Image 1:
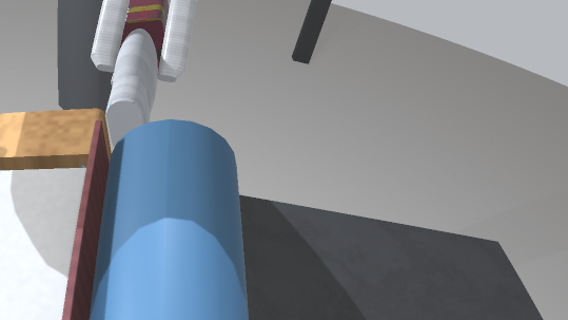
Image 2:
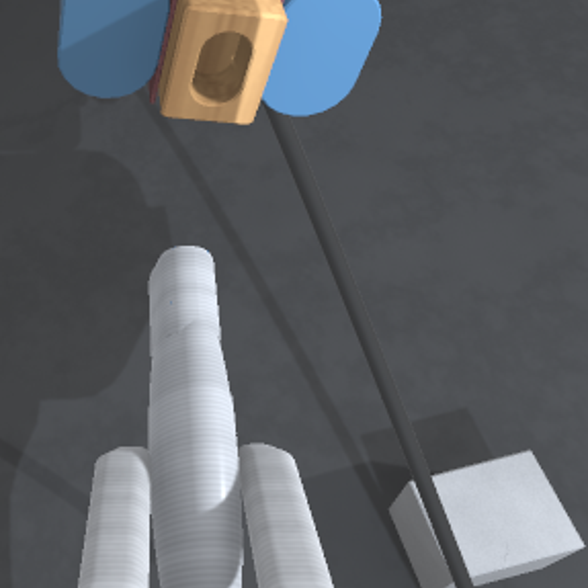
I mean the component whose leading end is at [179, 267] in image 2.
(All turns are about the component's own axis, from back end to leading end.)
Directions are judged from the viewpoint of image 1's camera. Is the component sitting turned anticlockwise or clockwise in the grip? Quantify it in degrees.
anticlockwise, 17°
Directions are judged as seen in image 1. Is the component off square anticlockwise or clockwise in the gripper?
anticlockwise
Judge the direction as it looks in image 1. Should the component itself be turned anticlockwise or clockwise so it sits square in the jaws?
clockwise
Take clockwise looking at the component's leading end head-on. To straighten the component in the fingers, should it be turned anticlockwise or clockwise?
clockwise
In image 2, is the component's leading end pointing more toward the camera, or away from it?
away
